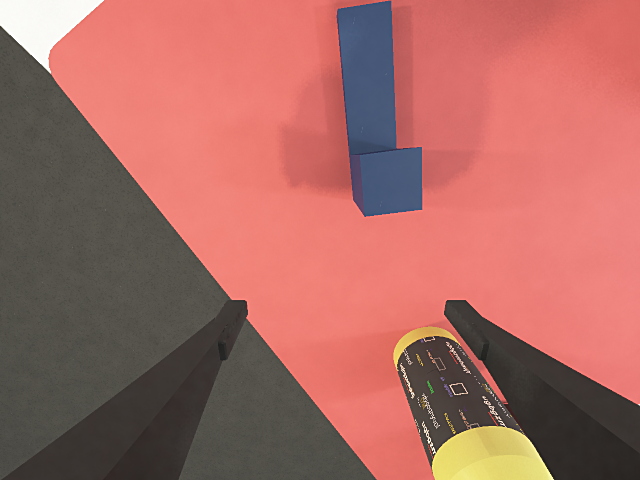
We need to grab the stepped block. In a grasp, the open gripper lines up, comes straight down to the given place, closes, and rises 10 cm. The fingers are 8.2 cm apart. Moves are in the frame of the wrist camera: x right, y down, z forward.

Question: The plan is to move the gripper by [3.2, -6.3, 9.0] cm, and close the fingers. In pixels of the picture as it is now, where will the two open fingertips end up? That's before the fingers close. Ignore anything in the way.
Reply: [322, 194] and [431, 194]

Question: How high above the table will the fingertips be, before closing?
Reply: 3.1 cm

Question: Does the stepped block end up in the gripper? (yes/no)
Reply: yes

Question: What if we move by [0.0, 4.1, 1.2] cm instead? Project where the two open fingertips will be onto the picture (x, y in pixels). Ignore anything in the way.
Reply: [254, 389] and [432, 390]

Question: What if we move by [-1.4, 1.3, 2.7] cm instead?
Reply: [235, 318] and [393, 318]

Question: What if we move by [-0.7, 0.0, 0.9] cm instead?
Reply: [237, 302] and [418, 302]

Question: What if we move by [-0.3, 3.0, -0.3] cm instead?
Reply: [238, 382] and [440, 382]

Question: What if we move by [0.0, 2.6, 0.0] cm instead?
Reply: [247, 369] and [444, 369]

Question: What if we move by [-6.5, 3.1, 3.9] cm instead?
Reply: [151, 343] and [296, 343]

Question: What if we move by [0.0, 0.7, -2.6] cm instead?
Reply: [225, 350] and [482, 350]

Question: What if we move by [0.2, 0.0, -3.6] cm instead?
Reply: [219, 340] and [512, 340]
